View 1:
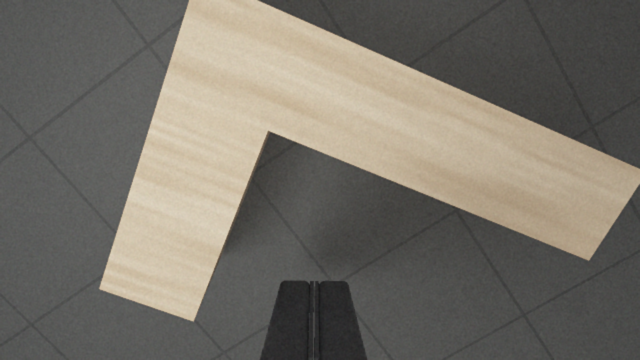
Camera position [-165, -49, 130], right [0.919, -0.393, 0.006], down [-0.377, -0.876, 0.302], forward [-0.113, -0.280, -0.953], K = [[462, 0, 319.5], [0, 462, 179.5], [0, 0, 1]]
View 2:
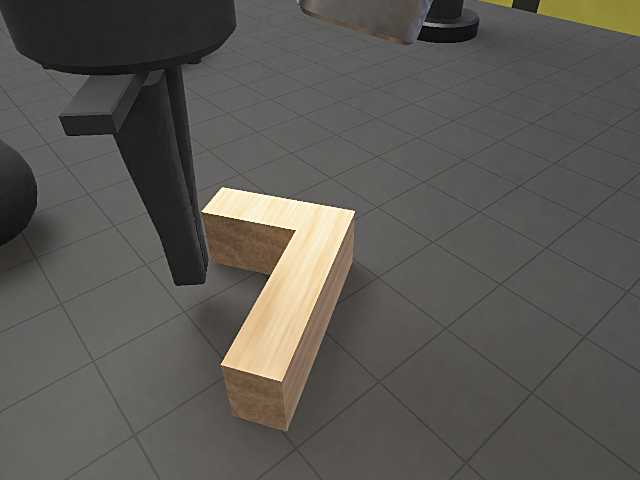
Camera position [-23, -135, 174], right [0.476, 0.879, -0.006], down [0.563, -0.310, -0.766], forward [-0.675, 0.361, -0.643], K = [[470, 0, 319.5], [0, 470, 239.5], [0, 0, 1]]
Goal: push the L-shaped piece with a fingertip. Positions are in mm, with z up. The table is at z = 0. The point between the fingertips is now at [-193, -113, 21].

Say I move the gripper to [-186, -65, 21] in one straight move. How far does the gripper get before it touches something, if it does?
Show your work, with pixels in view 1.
Path of the gripper's tip: [314, 303] to [263, 131]
Height above the table: 21 mm to 21 mm
After 28 mm, a finger hits the L-shaped piece at [237, 207].
Answer: About 28 mm
